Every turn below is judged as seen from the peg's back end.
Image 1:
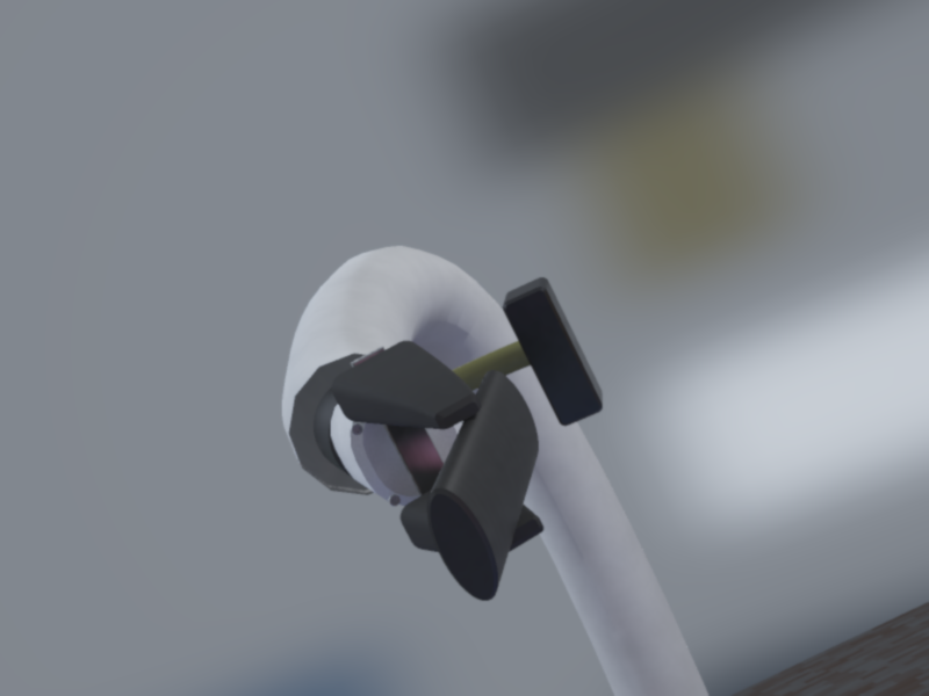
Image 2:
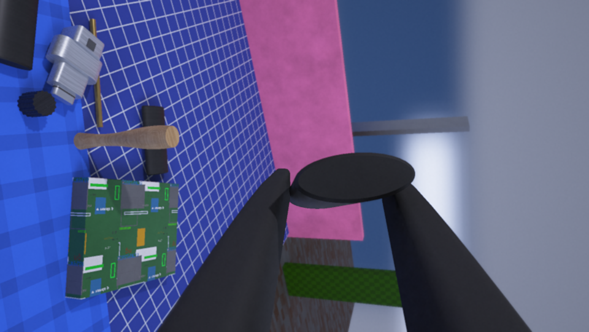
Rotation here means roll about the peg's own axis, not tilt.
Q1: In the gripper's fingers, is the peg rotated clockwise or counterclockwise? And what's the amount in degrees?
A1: counterclockwise, 7 deg
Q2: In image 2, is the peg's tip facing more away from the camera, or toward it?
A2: away
